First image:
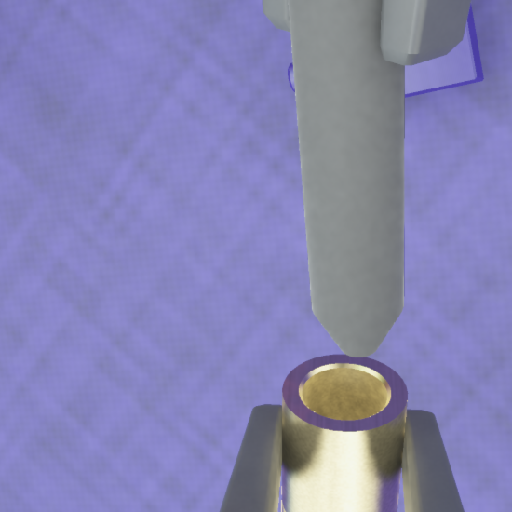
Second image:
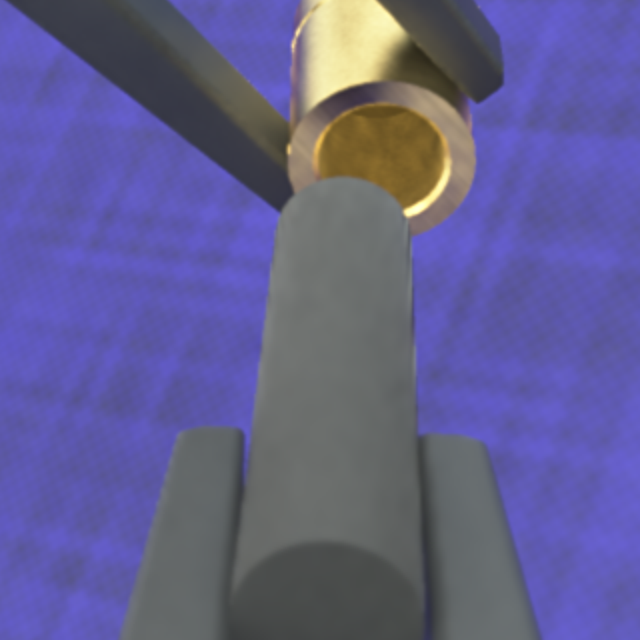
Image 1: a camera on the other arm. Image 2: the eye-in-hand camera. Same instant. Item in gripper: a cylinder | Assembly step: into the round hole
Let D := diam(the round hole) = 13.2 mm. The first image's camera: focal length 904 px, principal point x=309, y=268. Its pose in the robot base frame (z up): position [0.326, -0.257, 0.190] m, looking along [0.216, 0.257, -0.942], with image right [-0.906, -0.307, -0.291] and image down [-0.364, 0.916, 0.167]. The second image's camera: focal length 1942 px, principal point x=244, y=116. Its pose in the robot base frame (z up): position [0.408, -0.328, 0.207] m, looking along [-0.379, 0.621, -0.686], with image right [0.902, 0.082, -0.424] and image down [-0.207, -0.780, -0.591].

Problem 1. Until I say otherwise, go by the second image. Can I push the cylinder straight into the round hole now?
Not yet. Swing the cylinder's rear end 8° farther from the camera, pivoting on its tip. Move the cylinder 3.8 mm right and 2.2 mm farther from the camera. Then push it straight in.

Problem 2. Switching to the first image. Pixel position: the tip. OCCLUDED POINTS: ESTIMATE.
x=359, y=344

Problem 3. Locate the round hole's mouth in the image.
x=344, y=390

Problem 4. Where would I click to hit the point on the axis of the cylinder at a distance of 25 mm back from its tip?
x=353, y=196

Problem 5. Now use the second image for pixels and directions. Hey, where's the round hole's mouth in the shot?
x=381, y=163

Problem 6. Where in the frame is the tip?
x=344, y=206

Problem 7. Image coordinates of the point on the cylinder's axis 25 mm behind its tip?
x=339, y=325

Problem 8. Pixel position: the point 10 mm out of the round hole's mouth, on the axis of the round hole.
x=383, y=215

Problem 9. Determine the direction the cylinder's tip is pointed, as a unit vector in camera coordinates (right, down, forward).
[0.07, -0.37, 0.93]

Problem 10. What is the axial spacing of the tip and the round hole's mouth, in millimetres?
11.6

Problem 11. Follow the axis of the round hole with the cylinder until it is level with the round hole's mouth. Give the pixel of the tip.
x=344, y=146

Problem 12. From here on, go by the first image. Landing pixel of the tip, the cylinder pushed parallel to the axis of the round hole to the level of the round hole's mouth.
x=355, y=407

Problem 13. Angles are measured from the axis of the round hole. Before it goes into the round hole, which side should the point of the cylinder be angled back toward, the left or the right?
It should be angled back toward the left.

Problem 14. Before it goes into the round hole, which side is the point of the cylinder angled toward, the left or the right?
It's angled toward the right.
